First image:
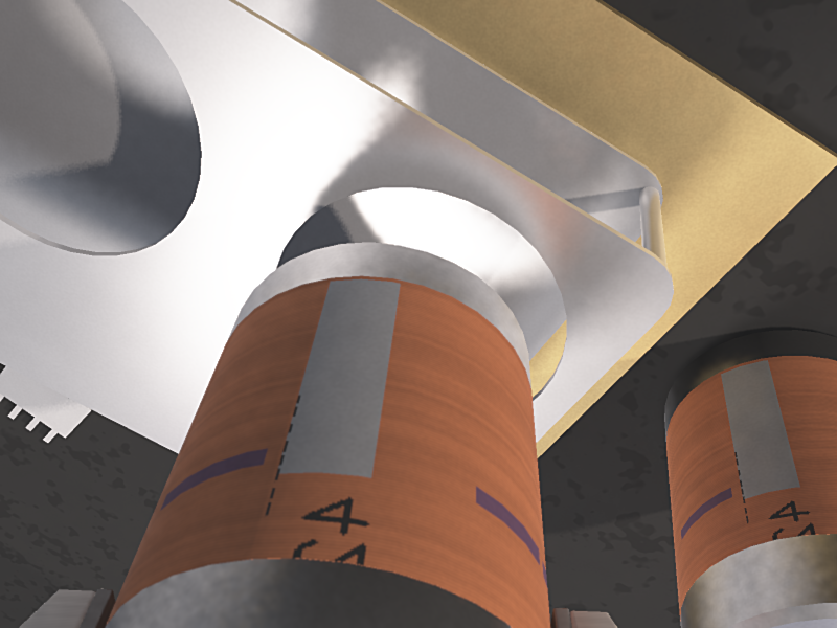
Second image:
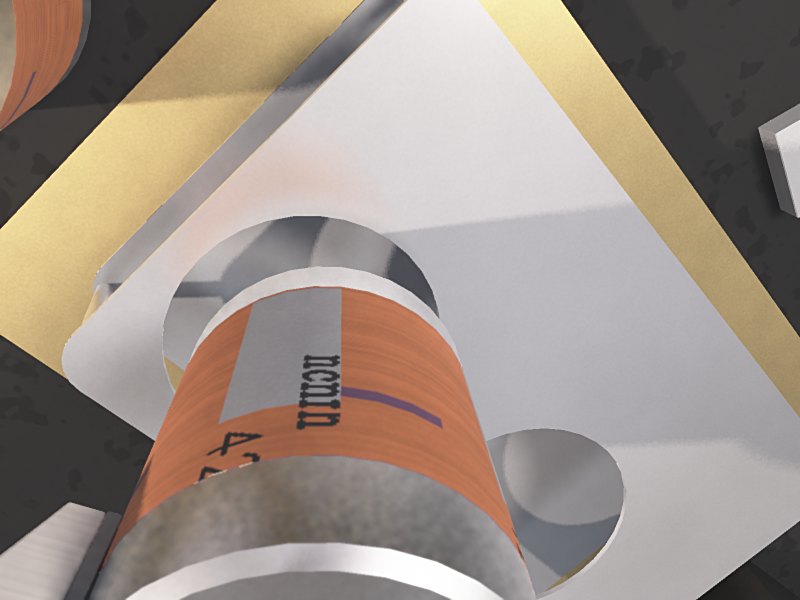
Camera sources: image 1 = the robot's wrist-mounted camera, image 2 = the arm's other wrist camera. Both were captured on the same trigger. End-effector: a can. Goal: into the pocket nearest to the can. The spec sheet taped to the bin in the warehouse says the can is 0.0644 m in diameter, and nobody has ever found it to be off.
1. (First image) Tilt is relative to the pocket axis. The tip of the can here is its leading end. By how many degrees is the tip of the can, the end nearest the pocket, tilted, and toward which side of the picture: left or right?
8° to the left

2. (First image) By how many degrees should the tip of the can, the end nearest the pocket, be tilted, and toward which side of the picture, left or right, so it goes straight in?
8° to the right

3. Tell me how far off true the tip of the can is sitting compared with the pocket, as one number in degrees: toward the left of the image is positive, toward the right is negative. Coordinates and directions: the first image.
8°

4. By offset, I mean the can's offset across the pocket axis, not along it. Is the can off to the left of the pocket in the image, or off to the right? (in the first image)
It's off to the left.
